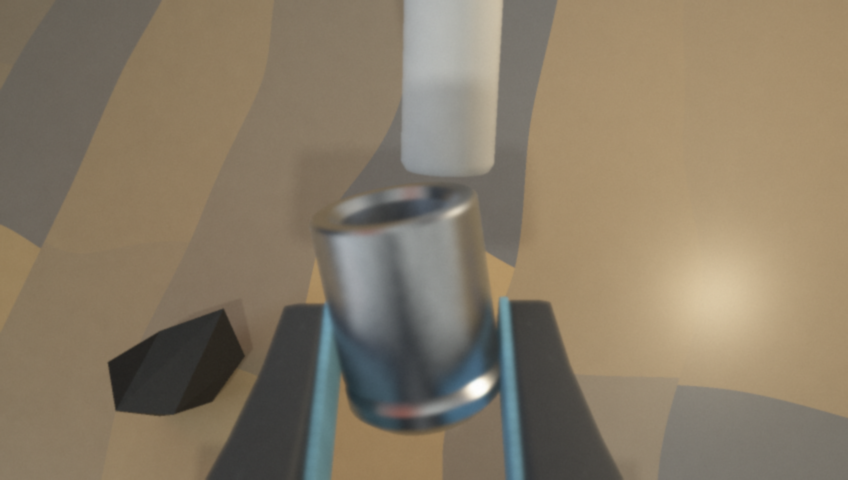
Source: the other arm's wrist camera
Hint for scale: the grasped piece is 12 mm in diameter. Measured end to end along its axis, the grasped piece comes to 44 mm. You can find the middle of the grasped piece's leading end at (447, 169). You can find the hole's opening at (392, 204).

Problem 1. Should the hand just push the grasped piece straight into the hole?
No. Swing the grasped piece's back end 11° left, pivoting on its leading end. Shift the grasped piece 7.4 mm left and 9.1 mm towards the camera. Then guide it straight in.
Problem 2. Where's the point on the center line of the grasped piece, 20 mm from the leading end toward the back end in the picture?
(453, 7)
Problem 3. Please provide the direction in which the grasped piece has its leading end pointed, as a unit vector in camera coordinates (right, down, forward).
[-0.03, 0.96, 0.27]
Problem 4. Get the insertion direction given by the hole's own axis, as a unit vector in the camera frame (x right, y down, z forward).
[0.16, 0.94, 0.30]
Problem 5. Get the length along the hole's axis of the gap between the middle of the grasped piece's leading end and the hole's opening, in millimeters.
1.2 mm
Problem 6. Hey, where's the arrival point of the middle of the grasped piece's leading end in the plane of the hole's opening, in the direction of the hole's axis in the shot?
(448, 177)
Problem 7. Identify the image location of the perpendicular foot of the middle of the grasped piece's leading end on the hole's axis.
(390, 194)
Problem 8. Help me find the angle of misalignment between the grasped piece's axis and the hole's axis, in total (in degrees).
11°
